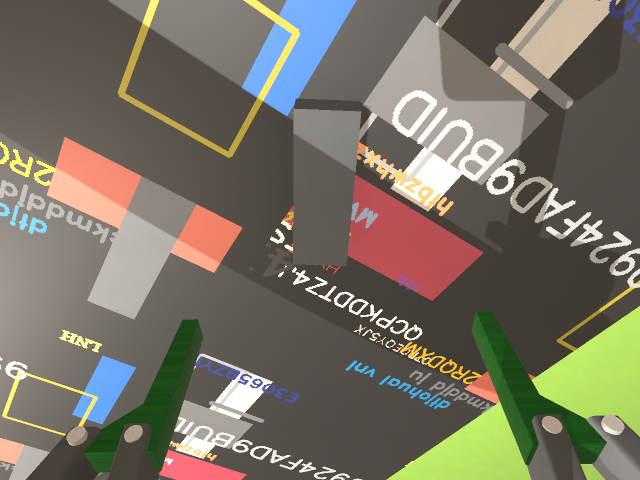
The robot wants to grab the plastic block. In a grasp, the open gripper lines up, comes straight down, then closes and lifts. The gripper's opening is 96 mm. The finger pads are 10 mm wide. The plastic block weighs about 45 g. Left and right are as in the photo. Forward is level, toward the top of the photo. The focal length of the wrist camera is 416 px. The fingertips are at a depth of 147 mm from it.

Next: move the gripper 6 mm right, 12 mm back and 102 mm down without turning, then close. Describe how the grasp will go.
It's held firmly, and lifts cleanly.

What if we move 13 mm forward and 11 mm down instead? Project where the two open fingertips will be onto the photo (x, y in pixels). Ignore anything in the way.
(202, 280) and (471, 272)

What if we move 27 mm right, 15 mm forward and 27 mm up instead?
(263, 363) and (612, 354)

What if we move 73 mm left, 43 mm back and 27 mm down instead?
(75, 350) and (279, 344)

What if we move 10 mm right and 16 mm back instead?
(235, 359) and (493, 352)
